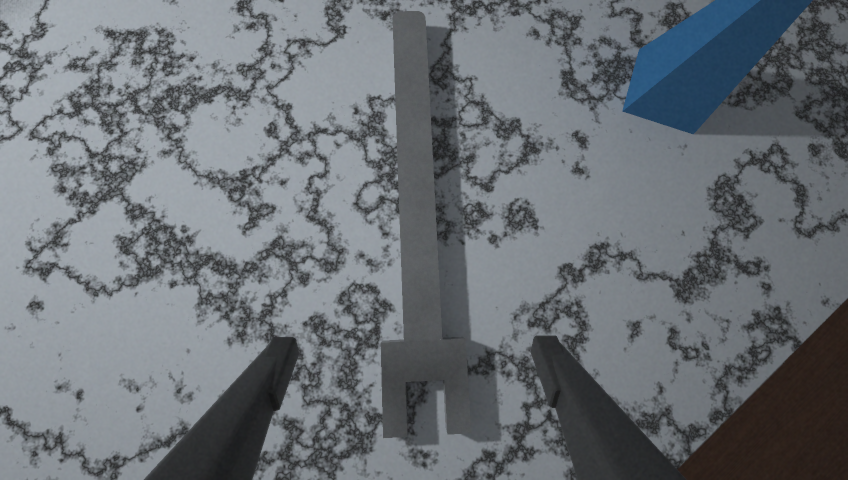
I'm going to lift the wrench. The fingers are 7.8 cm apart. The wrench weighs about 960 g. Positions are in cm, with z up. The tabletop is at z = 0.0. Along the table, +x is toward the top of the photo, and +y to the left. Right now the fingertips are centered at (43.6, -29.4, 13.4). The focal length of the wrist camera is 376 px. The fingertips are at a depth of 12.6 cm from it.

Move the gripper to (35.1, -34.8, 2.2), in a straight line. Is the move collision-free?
Yes

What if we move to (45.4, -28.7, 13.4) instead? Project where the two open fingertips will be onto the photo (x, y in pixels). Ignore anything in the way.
(281, 288) and (509, 287)

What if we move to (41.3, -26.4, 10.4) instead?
(244, 397) and (439, 395)
